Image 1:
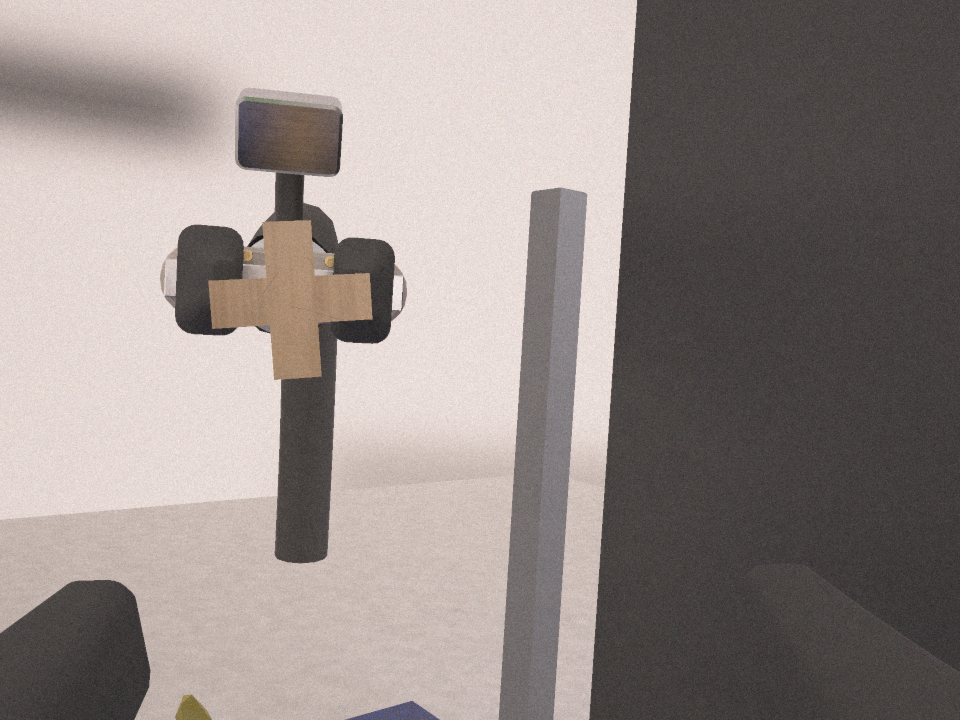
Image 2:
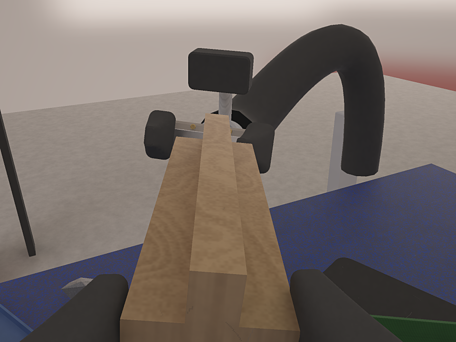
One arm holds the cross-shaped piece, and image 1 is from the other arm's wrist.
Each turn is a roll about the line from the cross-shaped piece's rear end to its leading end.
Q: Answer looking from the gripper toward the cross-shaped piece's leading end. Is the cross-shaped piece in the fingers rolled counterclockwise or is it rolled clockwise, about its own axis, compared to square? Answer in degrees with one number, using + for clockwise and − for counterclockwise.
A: 7

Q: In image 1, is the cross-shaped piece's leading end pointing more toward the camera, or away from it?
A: Toward
